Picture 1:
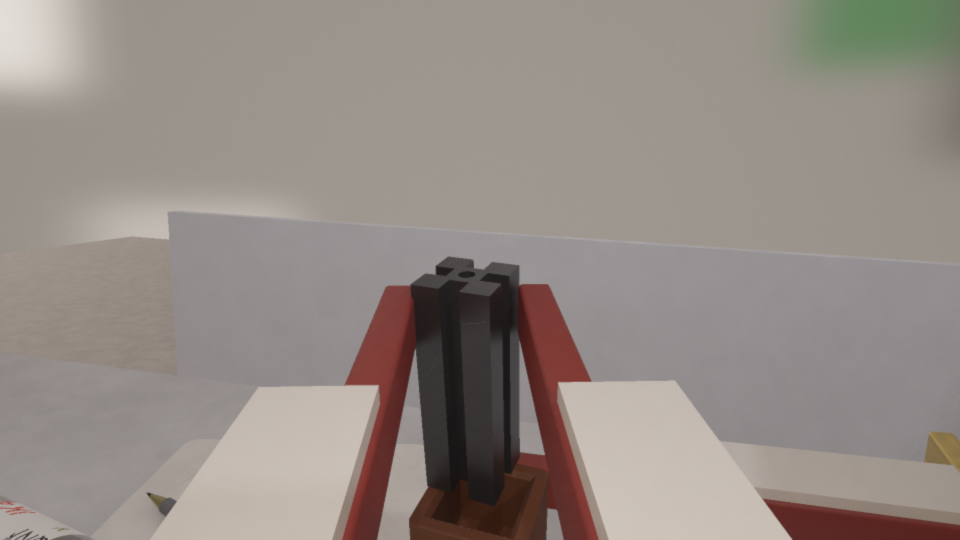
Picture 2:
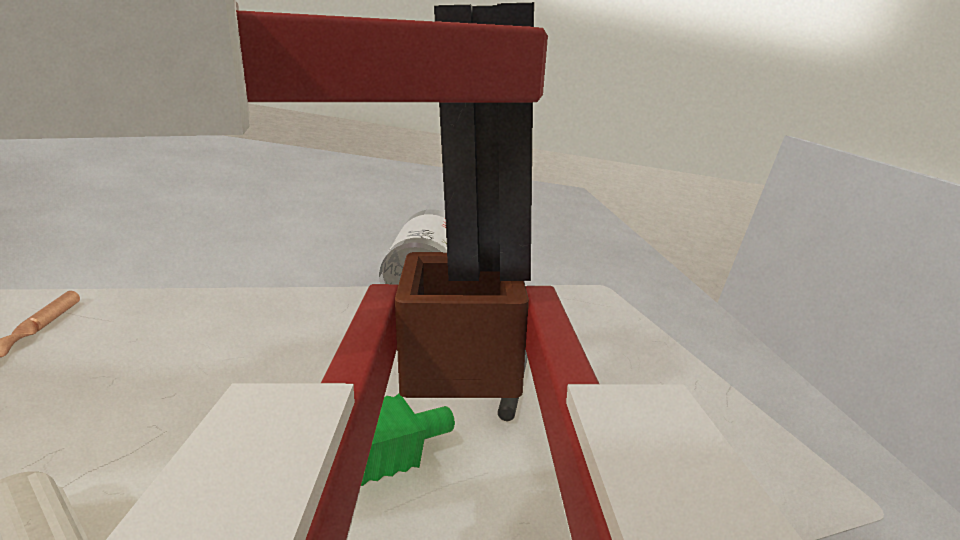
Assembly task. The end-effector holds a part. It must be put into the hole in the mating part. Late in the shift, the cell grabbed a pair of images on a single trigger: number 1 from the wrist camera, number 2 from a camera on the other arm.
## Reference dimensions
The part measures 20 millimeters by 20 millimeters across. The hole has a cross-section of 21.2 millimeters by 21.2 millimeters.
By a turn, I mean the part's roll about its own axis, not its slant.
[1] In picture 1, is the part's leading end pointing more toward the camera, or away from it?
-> Away

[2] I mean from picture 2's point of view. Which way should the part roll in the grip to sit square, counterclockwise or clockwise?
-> Counterclockwise

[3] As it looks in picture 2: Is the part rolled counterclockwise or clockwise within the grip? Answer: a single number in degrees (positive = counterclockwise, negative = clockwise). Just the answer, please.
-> -25
